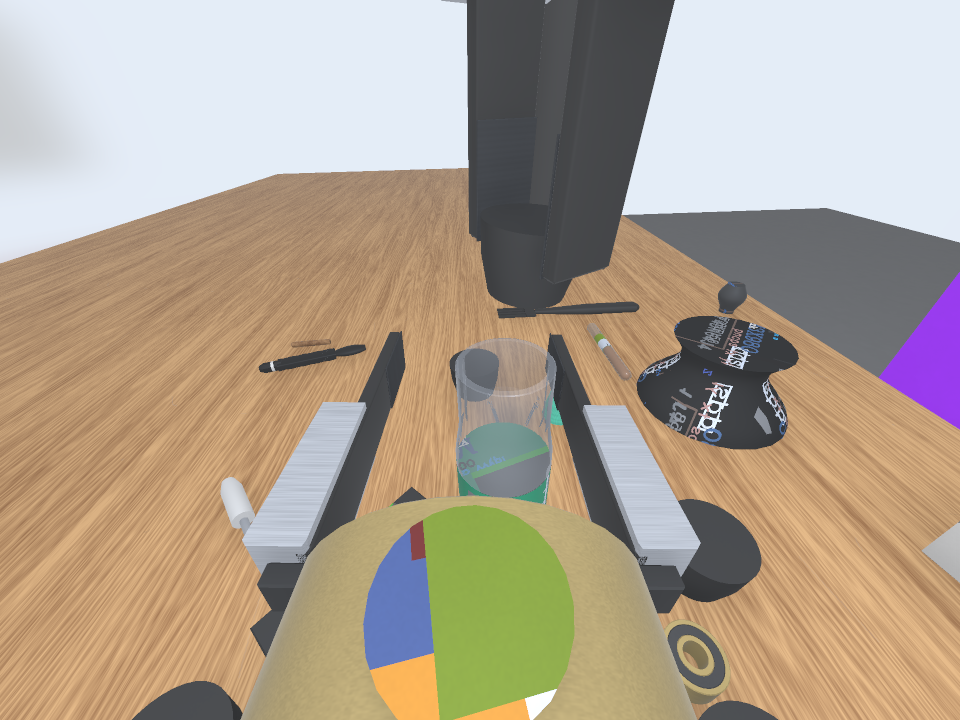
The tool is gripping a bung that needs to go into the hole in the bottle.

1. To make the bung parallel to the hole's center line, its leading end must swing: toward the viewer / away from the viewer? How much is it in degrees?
Toward, 2 deg
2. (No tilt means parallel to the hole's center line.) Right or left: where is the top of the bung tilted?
right
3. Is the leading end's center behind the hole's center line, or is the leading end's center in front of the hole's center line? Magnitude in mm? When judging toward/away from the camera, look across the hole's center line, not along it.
Behind, 7.0 mm
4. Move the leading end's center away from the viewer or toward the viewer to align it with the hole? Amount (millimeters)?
Toward, 7.0 mm
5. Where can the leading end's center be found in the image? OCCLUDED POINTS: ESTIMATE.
(525, 290)
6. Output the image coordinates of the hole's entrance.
(505, 363)
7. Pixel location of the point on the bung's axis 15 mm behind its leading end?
(531, 250)
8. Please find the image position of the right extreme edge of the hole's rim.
(549, 365)
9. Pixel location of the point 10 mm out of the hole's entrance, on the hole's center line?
(505, 342)
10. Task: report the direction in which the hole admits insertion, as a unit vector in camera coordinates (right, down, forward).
[0.02, 0.82, 0.57]
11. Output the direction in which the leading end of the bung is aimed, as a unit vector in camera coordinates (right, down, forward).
[-0.05, 0.79, 0.61]
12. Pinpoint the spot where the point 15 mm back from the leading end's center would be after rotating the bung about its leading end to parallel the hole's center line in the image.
(527, 249)
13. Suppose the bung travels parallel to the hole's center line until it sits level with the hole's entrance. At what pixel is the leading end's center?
(521, 354)
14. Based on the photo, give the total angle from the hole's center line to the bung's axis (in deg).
5 deg
